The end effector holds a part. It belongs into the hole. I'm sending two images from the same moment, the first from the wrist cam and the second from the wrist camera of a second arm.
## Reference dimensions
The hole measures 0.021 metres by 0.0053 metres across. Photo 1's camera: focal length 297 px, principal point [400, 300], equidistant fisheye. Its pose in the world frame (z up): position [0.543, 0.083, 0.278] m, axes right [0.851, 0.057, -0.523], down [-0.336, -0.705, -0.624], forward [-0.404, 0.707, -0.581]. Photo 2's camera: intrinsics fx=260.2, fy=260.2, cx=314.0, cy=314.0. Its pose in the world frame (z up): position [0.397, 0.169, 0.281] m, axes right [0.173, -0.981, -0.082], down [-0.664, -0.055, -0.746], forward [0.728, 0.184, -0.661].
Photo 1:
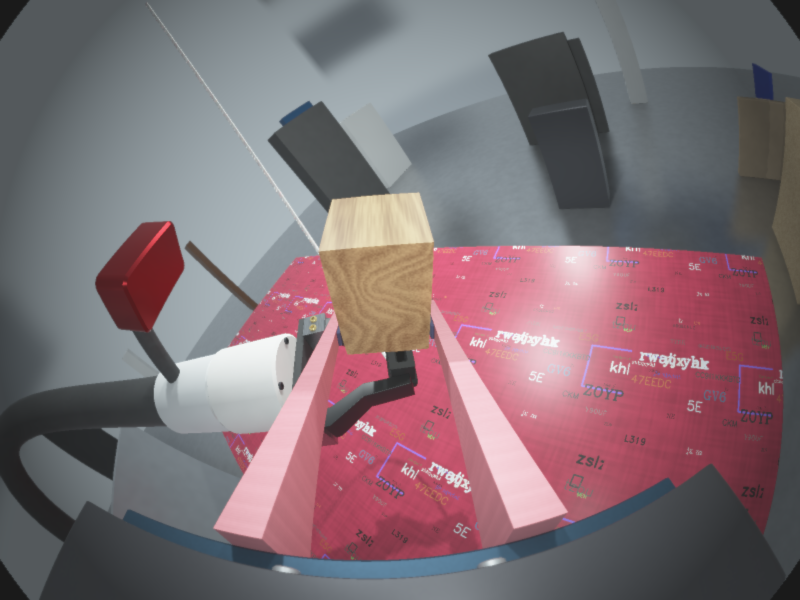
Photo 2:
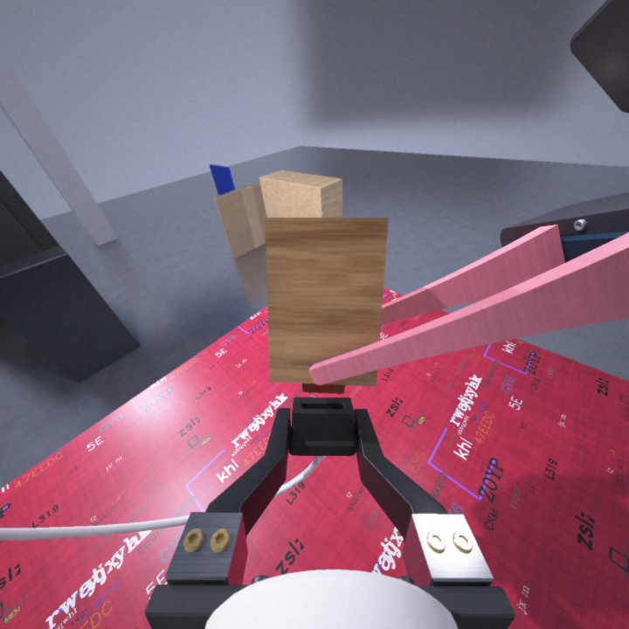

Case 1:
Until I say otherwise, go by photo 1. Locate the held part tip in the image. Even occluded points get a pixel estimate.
[388, 336]

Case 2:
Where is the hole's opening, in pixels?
[399, 346]

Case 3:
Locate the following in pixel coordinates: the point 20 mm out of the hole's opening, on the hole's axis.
[397, 324]

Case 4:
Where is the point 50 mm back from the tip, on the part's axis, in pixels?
[380, 266]

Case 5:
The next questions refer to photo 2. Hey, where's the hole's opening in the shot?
[322, 405]

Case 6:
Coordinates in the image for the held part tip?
[323, 391]

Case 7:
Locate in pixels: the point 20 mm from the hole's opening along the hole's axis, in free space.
[323, 368]

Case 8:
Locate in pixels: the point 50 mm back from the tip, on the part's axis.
[325, 285]

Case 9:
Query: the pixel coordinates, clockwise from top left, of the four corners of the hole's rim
[302, 401], [342, 402], [344, 408], [301, 407]

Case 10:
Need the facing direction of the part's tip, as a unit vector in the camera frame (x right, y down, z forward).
[-0.01, 0.98, 0.22]

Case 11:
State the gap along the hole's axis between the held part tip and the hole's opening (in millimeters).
11 mm

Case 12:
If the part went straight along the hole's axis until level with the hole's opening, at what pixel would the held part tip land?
[322, 411]

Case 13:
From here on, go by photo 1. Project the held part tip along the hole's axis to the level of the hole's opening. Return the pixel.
[389, 347]

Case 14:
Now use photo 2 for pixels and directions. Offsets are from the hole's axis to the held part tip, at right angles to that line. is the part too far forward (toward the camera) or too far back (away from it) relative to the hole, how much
too far forward, 6 mm

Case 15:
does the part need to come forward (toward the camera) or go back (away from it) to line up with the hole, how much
back, 6 mm

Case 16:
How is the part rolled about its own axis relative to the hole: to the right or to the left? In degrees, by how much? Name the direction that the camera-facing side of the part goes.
left, 4.0°

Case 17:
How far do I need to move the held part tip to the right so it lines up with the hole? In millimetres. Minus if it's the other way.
0
